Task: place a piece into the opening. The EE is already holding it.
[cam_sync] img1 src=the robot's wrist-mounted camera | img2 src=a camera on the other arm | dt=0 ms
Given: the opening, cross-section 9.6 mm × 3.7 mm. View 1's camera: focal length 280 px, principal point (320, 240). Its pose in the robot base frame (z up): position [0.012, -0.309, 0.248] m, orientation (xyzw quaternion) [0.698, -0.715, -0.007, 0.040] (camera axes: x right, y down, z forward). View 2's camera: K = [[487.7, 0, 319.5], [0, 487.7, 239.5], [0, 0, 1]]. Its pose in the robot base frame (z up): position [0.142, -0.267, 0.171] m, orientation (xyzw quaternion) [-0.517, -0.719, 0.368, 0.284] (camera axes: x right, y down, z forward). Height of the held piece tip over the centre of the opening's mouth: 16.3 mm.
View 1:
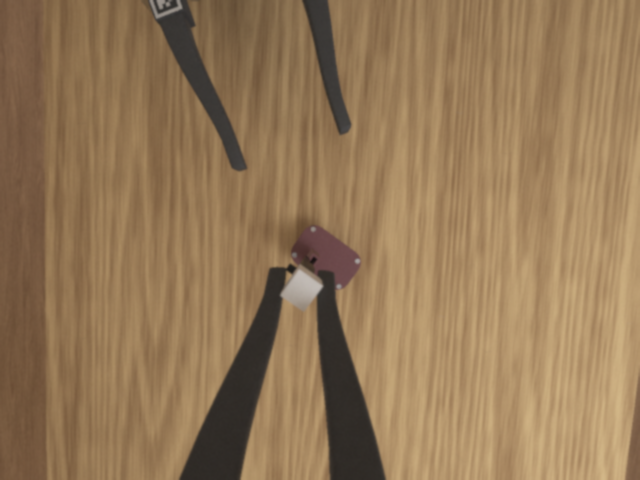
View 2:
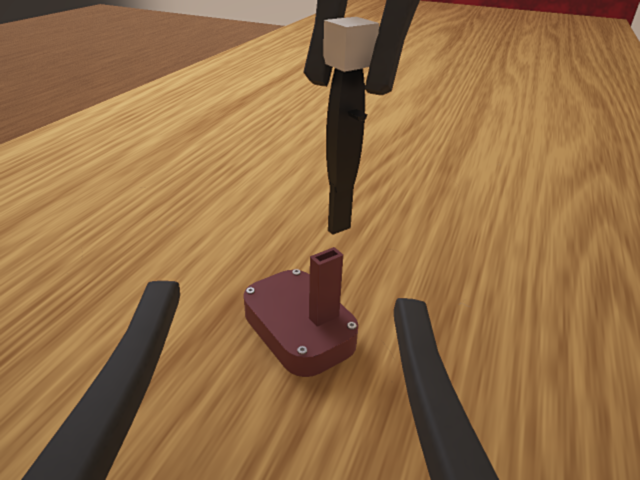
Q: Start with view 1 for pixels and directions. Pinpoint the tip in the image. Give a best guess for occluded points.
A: (303, 262)
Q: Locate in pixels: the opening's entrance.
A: (311, 263)
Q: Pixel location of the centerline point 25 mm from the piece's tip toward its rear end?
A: (303, 268)
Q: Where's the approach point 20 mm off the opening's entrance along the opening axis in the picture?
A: (312, 267)
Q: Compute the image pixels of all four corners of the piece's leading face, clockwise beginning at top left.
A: (305, 255), (309, 258), (301, 268), (297, 266)
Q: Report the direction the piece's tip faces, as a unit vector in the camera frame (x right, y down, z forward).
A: [-0.05, -0.07, 1.00]
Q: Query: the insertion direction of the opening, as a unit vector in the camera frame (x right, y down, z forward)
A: [-0.05, -0.07, 1.00]
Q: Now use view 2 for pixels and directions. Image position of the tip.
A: (339, 229)
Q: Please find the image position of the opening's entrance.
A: (326, 255)
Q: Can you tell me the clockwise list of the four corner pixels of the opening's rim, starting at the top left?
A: (315, 257), (333, 249), (338, 254), (320, 261)
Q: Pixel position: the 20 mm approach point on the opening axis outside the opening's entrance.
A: (328, 215)
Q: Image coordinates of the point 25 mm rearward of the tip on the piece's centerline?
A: (342, 173)
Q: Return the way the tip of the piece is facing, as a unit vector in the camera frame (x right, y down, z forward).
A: [-0.03, 0.82, 0.57]
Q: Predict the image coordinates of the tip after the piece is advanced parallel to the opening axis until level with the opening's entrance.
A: (337, 262)
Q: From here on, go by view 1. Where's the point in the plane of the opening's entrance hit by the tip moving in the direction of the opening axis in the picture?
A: (303, 258)
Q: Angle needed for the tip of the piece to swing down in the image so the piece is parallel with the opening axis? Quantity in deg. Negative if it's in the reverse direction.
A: 0
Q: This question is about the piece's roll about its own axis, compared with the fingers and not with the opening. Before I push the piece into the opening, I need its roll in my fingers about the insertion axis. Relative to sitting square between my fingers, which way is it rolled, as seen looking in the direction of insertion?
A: Clockwise
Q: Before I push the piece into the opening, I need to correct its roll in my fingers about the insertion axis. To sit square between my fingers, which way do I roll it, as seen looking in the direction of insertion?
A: Counterclockwise
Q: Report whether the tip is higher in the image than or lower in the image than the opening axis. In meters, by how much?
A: 0.0031 m higher
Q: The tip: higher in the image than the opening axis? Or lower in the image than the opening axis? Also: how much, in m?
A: 0.0031 m higher
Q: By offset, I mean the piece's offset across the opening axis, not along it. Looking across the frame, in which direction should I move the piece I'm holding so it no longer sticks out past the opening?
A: To the right.
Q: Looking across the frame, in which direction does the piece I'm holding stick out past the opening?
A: To the left.
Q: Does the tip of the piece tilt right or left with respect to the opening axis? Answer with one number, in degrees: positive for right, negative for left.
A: 0
